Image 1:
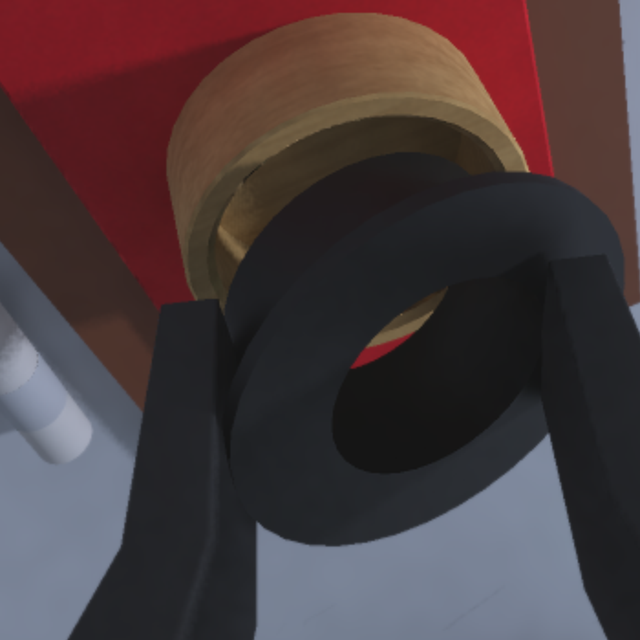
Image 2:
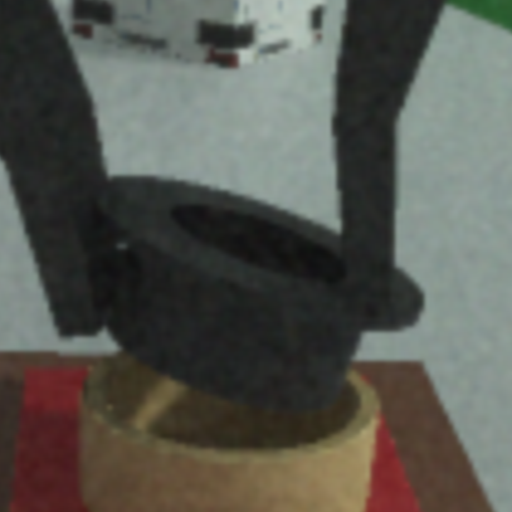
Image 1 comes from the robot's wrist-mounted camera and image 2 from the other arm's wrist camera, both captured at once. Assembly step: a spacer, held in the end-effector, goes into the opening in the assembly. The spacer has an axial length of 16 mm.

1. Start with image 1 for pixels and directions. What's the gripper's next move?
Tilt the spacer's tail end 14.8° left and 3.1° to the far side, pivoting on its leading end. Shift the spacer 1.6 mm right and 0.6 mm to the near side. Then slide it straight in.
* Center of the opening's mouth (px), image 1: (363, 240)
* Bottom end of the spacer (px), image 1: (364, 285)
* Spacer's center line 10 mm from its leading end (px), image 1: (410, 341)
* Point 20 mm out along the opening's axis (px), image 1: (415, 378)
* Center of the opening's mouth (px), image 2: (230, 391)
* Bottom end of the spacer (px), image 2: (222, 353)
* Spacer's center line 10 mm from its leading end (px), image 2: (245, 285)
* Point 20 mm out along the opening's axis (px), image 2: (241, 252)
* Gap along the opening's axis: 5.9 mm
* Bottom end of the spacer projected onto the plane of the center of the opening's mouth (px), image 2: (219, 392)
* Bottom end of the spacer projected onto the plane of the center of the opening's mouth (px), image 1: (351, 248)
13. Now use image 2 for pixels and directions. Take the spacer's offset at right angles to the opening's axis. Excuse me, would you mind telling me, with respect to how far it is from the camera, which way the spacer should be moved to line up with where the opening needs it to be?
Farther from the camera
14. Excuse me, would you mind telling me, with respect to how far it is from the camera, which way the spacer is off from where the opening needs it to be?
Too near the camera
